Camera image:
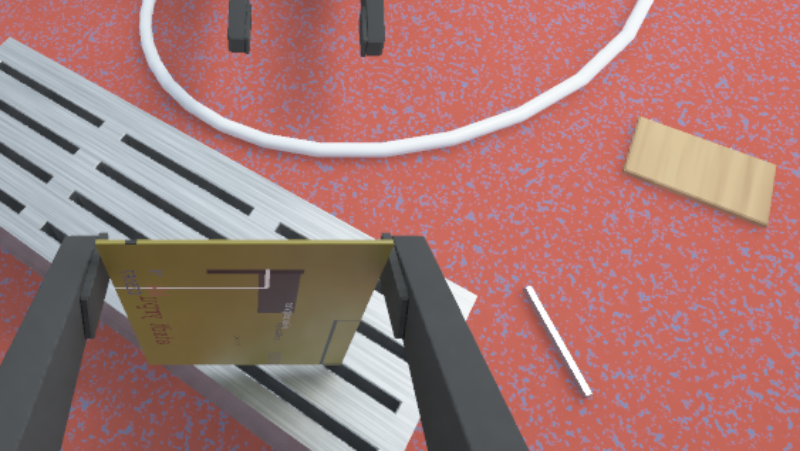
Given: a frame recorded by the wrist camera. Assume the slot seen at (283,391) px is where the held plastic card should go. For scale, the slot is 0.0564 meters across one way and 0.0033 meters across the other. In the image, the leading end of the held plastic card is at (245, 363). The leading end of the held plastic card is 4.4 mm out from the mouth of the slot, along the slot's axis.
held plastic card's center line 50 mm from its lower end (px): (244, 305)
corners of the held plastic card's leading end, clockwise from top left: (154, 361), (336, 361), (336, 364), (153, 364)
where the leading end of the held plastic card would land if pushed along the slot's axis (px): (246, 367)
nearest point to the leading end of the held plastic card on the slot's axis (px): (283, 387)

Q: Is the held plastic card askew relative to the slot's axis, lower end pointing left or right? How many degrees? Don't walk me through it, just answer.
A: left, 4°

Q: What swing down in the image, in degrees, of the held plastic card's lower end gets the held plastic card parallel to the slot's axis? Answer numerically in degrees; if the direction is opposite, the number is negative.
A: 2

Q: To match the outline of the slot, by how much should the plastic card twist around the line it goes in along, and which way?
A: Clockwise, 34°.

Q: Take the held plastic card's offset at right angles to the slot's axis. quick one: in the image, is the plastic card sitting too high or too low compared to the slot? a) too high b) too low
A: a

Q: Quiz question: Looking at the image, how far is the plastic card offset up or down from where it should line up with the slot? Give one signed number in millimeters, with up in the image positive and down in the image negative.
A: +6.6 mm
